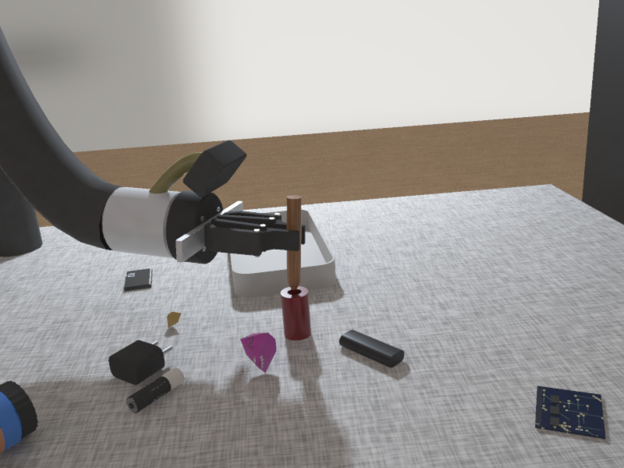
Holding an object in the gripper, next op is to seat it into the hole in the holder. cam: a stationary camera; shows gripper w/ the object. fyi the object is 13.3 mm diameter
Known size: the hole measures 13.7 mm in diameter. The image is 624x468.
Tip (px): (293, 288)
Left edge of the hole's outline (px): (287, 292)
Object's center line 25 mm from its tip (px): (294, 263)
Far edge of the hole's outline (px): (294, 288)
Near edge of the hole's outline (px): (294, 295)
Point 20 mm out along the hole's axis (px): (292, 272)
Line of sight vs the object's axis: 67 deg
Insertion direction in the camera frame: [0.06, 0.94, 0.33]
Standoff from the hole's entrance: 3.4 mm
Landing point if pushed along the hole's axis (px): (294, 291)
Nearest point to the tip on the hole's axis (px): (294, 288)
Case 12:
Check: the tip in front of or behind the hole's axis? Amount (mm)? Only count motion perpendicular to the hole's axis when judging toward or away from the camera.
Hard to tell from this view: probably between 7.0 mm in front and 3.0 mm behind. A closer look or another angle would help.
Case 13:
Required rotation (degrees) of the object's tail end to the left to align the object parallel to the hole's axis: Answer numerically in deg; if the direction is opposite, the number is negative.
+4
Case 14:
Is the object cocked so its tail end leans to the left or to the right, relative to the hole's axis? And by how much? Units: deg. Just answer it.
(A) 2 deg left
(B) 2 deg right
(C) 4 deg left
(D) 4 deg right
D
